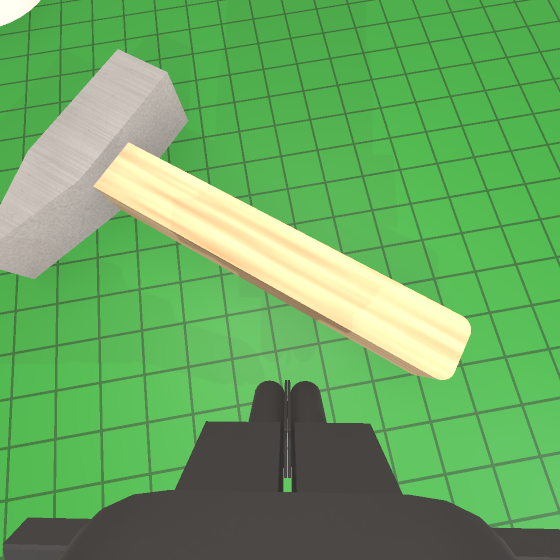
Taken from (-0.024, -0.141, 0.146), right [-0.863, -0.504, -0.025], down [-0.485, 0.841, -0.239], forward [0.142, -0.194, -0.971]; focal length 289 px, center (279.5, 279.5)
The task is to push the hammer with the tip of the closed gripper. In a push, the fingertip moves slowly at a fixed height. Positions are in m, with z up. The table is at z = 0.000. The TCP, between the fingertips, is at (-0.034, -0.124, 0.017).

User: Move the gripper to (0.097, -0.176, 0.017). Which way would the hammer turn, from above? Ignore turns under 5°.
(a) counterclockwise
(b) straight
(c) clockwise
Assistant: a

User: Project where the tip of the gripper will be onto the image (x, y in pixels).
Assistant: (118, 168)

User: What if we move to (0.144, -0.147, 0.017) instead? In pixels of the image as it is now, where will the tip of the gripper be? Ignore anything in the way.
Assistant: (13, 172)
